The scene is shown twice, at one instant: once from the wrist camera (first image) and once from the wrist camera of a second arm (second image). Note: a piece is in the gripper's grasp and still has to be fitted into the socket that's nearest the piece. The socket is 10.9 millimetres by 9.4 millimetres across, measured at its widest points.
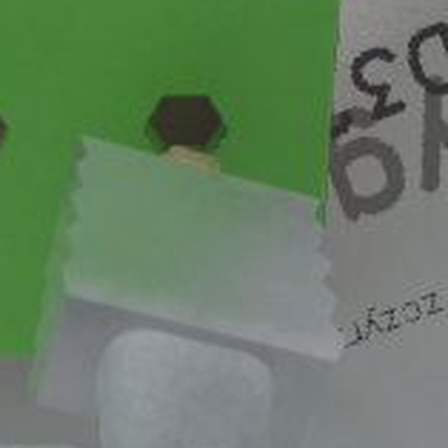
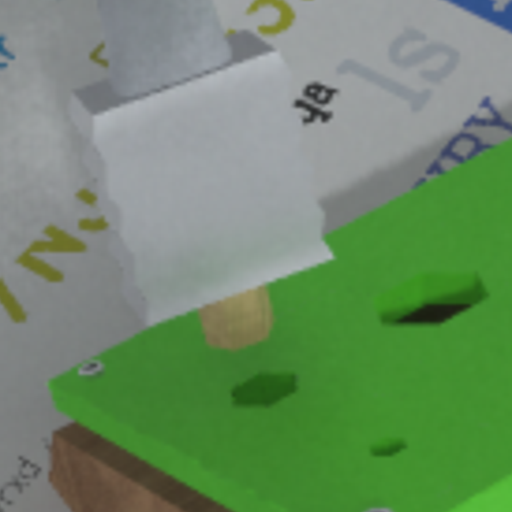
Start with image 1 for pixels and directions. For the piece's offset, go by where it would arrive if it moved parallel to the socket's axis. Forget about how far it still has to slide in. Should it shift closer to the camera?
Yes

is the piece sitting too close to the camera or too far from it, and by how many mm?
too far from the camera, 3 mm

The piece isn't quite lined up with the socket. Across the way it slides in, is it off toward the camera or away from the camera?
away

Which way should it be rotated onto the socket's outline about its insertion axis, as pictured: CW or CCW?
CCW

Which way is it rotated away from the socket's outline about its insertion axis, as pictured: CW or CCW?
CW
